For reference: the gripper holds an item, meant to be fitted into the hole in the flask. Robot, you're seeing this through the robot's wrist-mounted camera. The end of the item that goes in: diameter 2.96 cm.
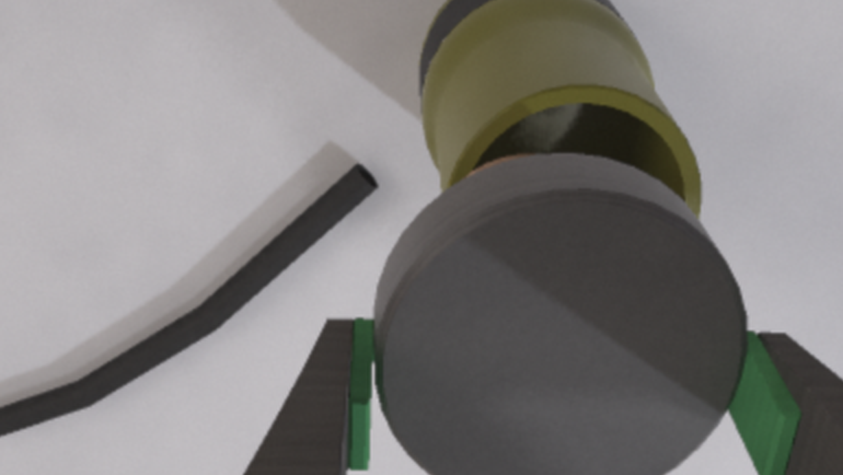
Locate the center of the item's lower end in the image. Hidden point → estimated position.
(522, 242)
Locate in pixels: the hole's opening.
(572, 212)
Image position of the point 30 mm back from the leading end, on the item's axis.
(555, 350)
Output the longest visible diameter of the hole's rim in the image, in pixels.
227 px
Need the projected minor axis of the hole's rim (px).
202 px
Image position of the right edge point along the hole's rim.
(682, 177)
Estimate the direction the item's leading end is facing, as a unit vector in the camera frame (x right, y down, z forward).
[0.00, -0.52, 0.86]
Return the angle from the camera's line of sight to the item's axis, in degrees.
25.2°
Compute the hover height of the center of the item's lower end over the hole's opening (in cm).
0.18 cm
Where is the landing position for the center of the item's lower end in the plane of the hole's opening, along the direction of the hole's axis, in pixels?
(521, 237)
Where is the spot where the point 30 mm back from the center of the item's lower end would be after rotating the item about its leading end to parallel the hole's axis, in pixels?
(548, 351)
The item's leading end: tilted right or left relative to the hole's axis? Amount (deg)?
left, 1.5°
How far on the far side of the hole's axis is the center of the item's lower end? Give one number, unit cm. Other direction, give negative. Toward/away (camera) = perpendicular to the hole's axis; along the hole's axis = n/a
0.14
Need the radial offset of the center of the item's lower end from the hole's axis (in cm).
0.76 cm
